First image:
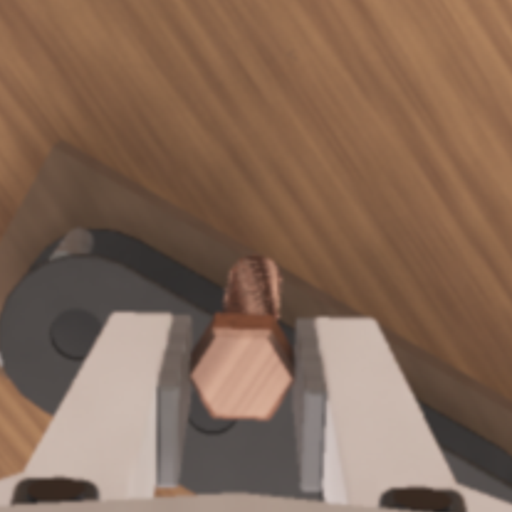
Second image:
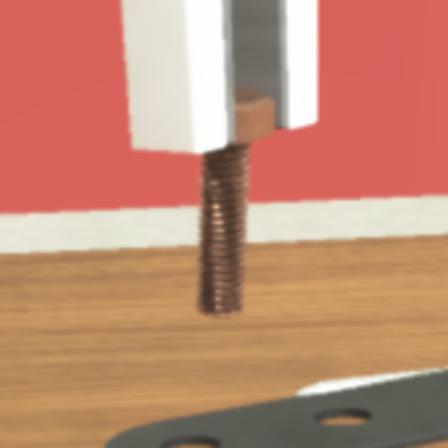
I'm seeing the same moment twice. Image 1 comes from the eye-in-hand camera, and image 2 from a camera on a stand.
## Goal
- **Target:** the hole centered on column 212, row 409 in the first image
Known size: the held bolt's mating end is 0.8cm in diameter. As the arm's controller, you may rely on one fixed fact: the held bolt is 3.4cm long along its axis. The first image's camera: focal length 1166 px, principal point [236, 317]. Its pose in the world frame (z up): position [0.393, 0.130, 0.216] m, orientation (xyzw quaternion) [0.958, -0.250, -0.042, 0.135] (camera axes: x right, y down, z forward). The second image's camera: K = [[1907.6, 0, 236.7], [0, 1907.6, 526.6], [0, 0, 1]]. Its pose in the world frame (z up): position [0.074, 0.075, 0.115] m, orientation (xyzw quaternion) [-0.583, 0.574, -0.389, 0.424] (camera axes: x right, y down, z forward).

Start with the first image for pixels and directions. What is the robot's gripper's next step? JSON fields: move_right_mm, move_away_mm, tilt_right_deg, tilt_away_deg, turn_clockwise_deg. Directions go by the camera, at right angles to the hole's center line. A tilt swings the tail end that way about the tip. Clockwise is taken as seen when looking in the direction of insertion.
{"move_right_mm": -5.8, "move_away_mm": 26.5, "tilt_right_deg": 3, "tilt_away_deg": -7, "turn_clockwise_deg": 0}
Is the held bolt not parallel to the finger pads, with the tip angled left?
No
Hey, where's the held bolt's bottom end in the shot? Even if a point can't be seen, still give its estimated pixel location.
[255, 278]
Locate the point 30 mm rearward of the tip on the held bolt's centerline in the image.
[243, 362]
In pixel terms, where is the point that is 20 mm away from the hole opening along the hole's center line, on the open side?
[207, 456]
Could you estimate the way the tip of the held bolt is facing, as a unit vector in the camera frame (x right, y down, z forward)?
[0.07, -0.39, 0.92]
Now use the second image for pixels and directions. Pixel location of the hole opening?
[343, 416]
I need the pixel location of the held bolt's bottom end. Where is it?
[219, 309]
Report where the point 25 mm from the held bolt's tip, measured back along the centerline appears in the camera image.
[225, 155]
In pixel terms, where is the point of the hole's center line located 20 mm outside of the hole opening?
[341, 286]
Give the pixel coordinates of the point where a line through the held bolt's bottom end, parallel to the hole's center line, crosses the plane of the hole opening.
[222, 385]
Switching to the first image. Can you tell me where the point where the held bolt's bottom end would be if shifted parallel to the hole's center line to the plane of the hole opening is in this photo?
[255, 259]
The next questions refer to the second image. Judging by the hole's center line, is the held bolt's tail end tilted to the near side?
Yes
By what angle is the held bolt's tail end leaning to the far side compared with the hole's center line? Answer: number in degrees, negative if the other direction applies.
-6
